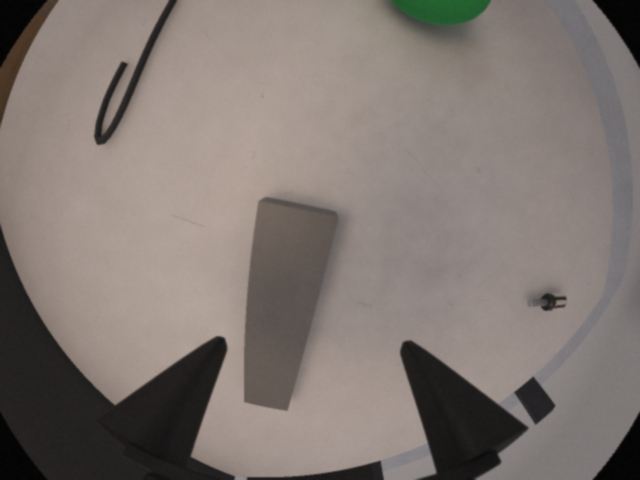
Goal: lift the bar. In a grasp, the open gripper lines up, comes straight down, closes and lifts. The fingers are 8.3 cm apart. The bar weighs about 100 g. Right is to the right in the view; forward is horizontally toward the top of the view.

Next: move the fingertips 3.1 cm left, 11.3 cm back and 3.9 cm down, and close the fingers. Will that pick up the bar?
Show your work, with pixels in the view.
Open fingertips: [237, 396] and [327, 403]
Their height above the table: 1.0 cm
Way in: clear.
The fingers overlap it by 0.7 cm from their tips.
Width at the pads: 3.9 cm
Once gripped, the pads press on it head-on.
Weight: about 100 g
Center of mass: [276, 336], 8.6 cm horizontally from the middle of where it's gripped
The pads can hold that.
Answer: Yes
